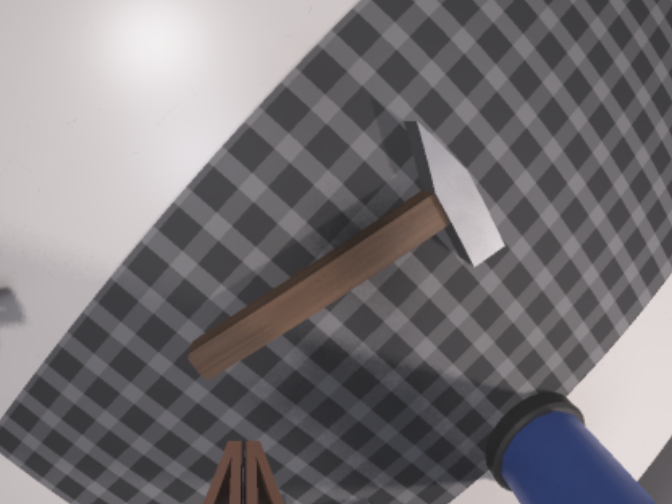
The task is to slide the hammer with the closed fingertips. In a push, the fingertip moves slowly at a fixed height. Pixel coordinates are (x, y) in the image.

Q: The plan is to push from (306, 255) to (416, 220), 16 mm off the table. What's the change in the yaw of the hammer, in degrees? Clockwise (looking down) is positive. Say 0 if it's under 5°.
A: -24
